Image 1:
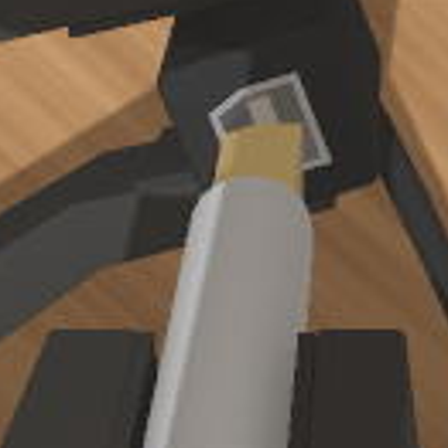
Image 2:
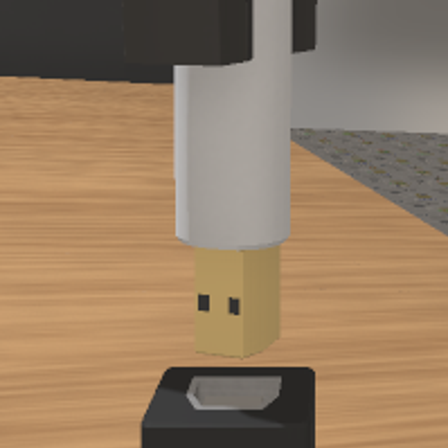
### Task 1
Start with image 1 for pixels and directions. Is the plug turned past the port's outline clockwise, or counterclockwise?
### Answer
clockwise
